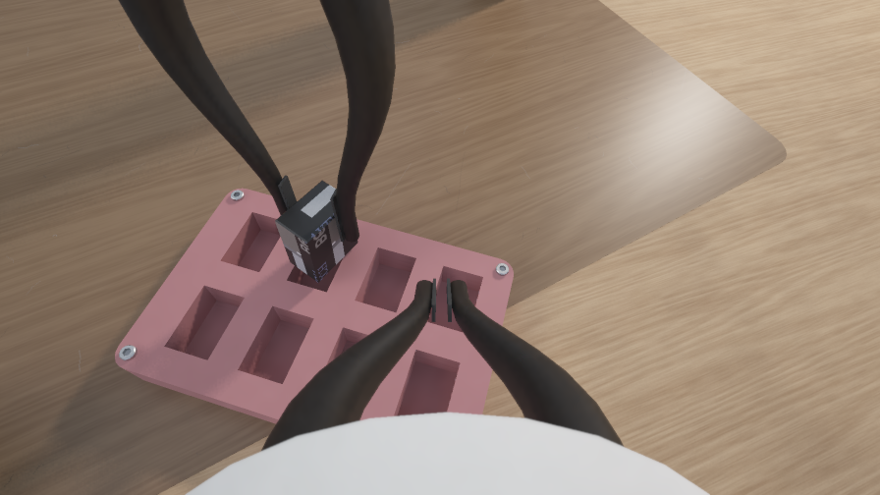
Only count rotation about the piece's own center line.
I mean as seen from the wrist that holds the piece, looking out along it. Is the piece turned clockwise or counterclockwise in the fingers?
Clockwise
